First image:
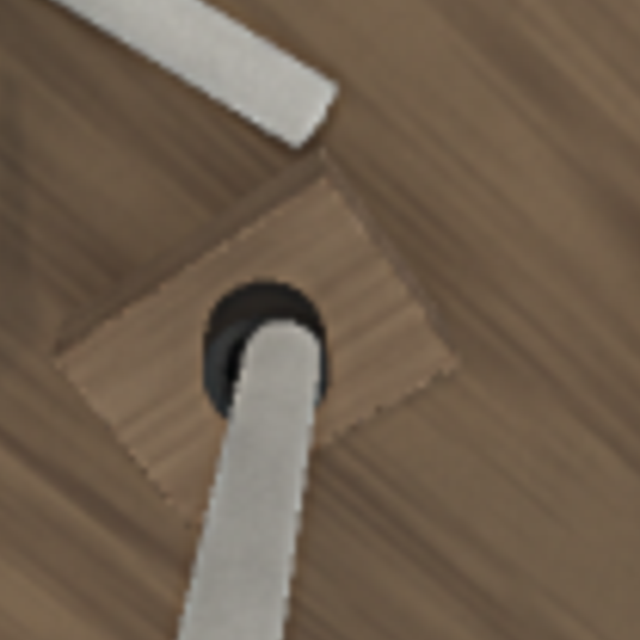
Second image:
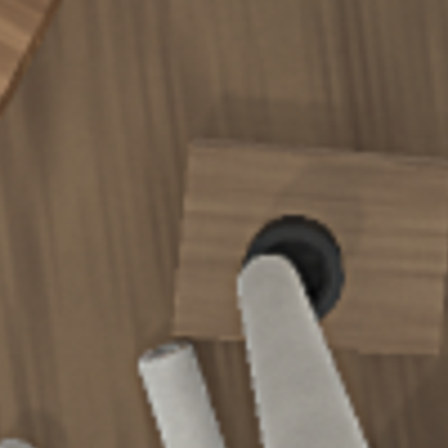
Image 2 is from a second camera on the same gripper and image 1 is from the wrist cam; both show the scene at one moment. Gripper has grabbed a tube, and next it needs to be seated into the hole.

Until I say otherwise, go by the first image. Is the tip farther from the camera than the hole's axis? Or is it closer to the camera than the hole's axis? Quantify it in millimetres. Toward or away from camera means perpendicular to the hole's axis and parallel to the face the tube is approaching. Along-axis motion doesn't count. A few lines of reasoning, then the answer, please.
Tip at [283, 356], hole at [265, 375]
Gap along the axis ≈ 1.3 mm
Pushed straight in, it lands at [283, 353]
Its miss has a component of 21.7 px closer to the camera
Scale that way ≈ 6.46 px/mm
Offset = 21.7 / 6.46 = 3.4 mm
Answer: closer, 3.4 mm
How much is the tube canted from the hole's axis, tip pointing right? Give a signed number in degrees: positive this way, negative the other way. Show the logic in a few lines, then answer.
Tip at [283, 356]
50 mm back along its center line: [245, 557]
If it were straight, that would be at [291, 543]
The difference has a component of 46.1 px left
At about 8.96 px/mm, that's 46.1 / 8.96 = 5.1 mm
Its back end leans asin(5.1 / 50) = 6° that way, so its tip points right
Answer: 6
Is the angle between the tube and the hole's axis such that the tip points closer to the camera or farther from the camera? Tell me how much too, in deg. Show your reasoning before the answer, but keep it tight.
If it were straight, the tube would be seen about 25° from end-on
It's seen about 27° from end-on
Its back end leans 27 - 25 = 2° farther from the camera, so its tip points closer to the camera
Answer: closer, 2°
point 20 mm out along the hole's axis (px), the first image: [266, 440]
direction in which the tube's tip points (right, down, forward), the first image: [0.16, -0.47, 0.87]
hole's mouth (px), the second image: [292, 277]
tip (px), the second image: [268, 285]
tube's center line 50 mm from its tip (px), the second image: [293, 374]
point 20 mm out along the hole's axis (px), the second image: [289, 302]
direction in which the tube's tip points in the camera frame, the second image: [-0.15, -0.06, 0.99]
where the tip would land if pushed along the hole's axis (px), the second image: [268, 283]
